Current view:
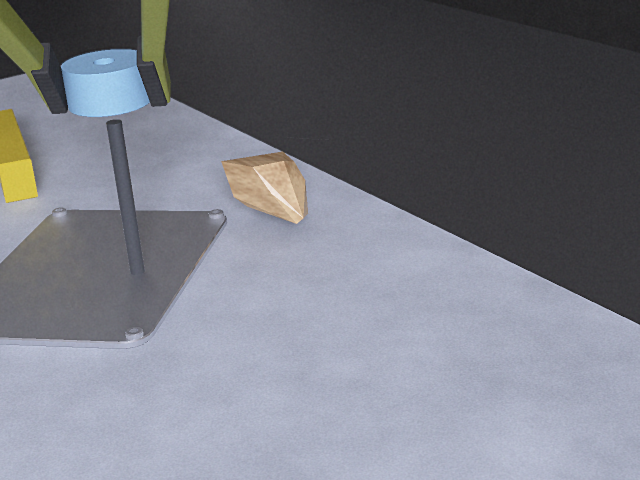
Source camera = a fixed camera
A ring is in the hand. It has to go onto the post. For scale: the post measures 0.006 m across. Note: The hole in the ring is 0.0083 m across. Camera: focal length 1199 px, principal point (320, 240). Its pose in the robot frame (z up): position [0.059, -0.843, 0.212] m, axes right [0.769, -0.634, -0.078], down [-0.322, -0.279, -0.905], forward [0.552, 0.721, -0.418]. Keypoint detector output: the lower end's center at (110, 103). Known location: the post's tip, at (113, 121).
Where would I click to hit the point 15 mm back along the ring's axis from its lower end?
(104, 64)
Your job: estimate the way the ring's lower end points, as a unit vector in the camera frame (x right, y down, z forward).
[0.08, 0.90, 0.42]
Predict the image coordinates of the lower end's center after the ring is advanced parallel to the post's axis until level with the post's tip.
(113, 122)
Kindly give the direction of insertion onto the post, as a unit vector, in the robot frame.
[0.00, 0.00, -1.00]
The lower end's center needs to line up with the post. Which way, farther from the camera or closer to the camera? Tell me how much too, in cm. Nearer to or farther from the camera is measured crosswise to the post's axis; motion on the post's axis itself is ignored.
farther, 0.1 cm
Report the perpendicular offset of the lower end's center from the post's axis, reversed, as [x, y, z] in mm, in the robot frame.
[0.6, 0.9, 0.0]
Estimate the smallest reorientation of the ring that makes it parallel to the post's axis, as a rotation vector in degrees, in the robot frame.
[0, 0, 0]
